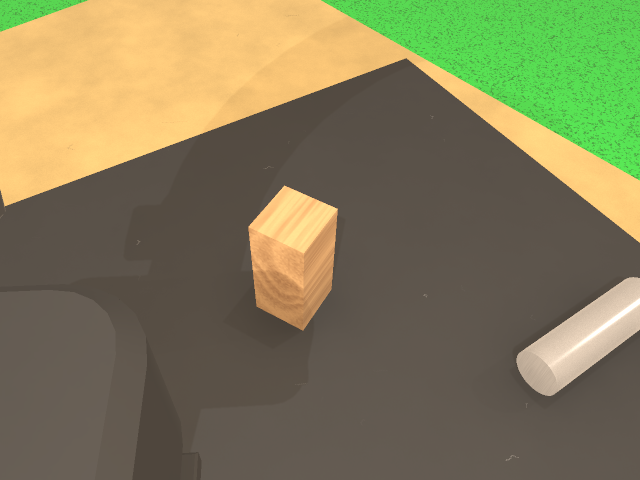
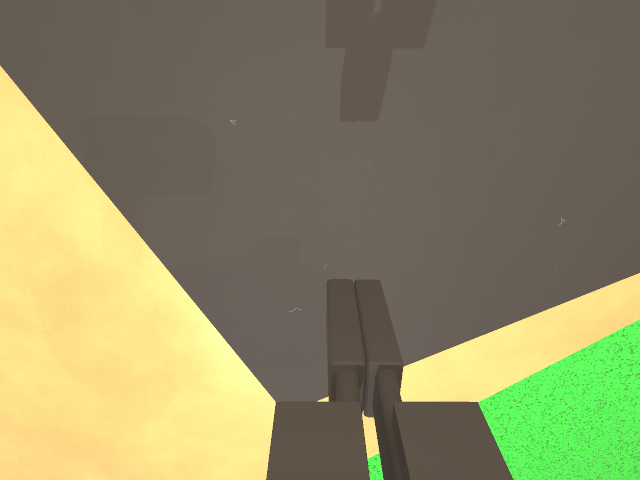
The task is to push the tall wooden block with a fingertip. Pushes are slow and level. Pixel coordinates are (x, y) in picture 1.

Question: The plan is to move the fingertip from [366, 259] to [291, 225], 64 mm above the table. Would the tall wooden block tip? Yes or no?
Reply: Yes
